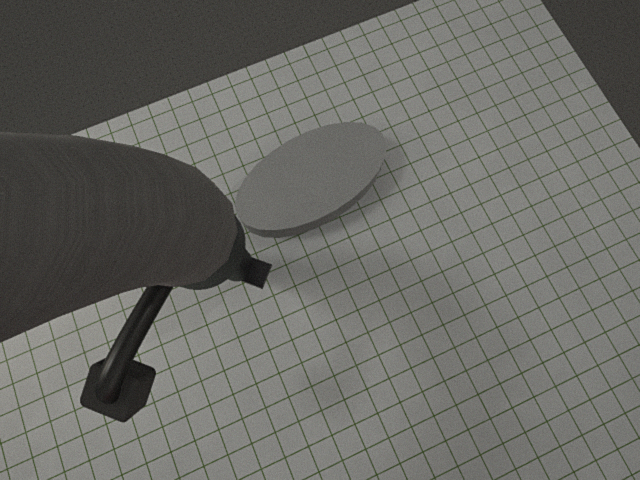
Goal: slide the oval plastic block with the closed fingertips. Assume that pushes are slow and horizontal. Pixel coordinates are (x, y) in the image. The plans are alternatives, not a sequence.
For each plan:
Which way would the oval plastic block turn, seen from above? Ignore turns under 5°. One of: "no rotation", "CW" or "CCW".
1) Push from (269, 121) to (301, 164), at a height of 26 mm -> no rotation
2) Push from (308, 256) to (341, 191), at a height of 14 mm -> CCW
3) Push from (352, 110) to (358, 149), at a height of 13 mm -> CW
